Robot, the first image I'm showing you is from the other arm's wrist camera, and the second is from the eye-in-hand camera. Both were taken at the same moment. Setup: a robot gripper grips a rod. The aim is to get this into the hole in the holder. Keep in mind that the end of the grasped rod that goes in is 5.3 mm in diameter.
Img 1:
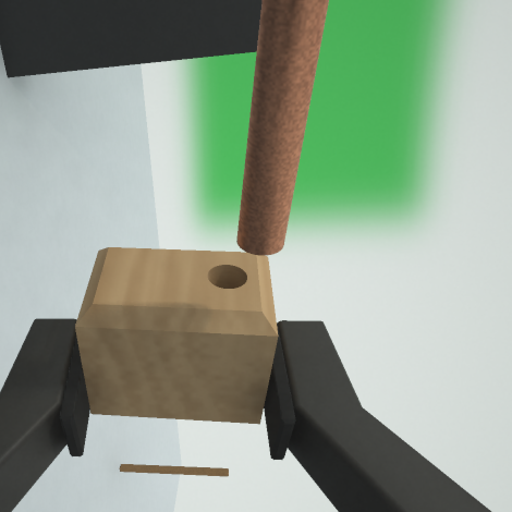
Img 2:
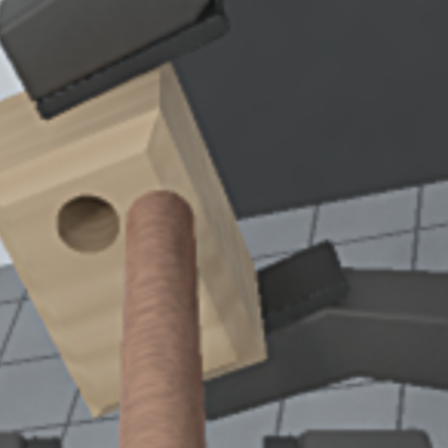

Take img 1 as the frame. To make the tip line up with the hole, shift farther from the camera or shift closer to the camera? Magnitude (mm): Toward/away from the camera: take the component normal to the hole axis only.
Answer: farther, 7.5 mm
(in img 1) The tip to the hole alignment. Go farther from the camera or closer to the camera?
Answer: farther
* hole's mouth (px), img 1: (227, 276)
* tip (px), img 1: (260, 242)
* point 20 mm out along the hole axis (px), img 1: (241, 133)
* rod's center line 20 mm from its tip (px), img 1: (289, 42)
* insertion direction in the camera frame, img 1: [0.01, 0.73, 0.68]
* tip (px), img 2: (160, 221)
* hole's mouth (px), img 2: (88, 224)
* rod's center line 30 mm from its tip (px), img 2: (162, 440)
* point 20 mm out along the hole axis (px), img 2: (77, 342)
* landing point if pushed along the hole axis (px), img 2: (160, 164)
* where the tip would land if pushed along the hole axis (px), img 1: (249, 314)
